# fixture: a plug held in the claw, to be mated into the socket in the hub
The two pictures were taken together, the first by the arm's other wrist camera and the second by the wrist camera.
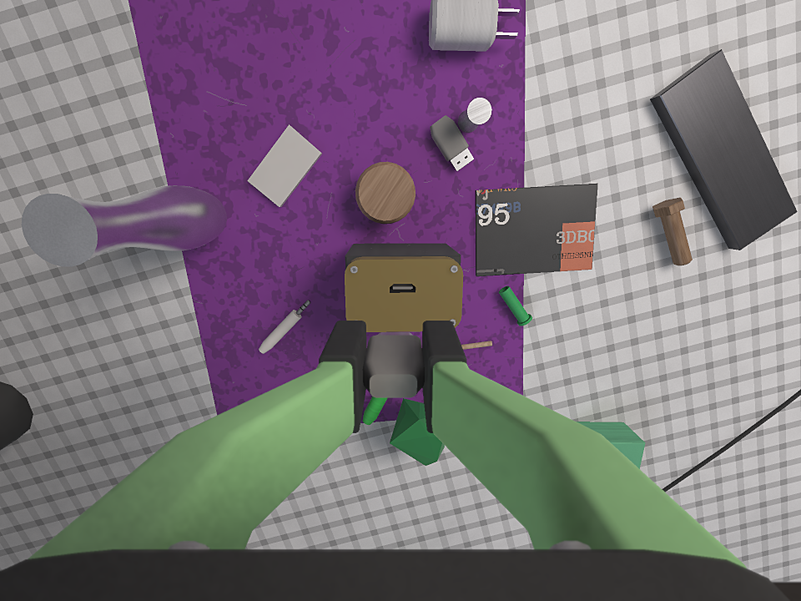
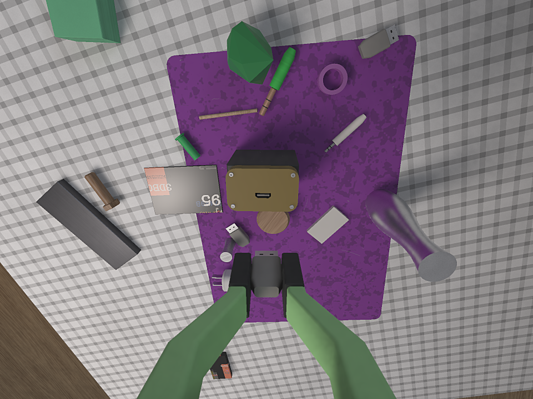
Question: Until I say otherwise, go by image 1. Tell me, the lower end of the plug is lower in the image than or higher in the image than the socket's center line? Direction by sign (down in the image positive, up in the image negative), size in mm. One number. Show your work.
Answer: Tip at (395, 337), socket at (402, 288)
Gap along the axis ≈ 88.4 mm
Pushed straight in, it lands at (391, 283)
Its miss has a component of 4.6 px up in the image
Scale that way ≈ 1.73 px/mm
Offset = 4.6 / 1.73 = 2.7 mm
Answer: -2.7
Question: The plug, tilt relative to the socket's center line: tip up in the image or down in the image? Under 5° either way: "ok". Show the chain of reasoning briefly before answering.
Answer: Tip at (395, 337)
30 mm back along its center line: (393, 378)
If it were straight, that would be at (397, 375)
The difference has a component of 2.6 px down in the image
At about 3.36 px/mm, that's 2.6 / 3.36 = 0.8 mm
Its back end leans asin(0.8 / 30) = 2° that way, so its tip points up in the image
Answer: ok
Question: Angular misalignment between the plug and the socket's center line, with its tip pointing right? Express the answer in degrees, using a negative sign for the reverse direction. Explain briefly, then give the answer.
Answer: Tip at (395, 337)
30 mm back along its center line: (393, 378)
If it were straight, that would be at (397, 375)
The difference has a component of 3.9 px left
At about 3.66 px/mm, that's 3.9 / 3.66 = 1.1 mm
Its back end leans asin(1.1 / 30) = 2° that way, so its tip points right
Answer: 2
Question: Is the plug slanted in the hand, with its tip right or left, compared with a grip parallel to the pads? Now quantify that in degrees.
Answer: 0°
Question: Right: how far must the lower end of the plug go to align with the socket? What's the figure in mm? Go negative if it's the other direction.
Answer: 6.3
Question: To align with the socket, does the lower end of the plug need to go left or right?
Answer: right
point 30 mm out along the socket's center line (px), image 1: (405, 301)
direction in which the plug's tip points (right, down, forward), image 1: [0.00, -0.28, 0.96]
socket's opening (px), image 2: (263, 195)
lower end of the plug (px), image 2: (266, 253)
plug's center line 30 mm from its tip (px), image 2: (266, 286)
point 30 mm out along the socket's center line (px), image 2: (261, 209)
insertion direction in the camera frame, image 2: [0.04, -0.40, 0.92]
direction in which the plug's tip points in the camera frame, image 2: [0.00, -0.37, 0.93]
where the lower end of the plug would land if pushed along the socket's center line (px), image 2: (269, 198)
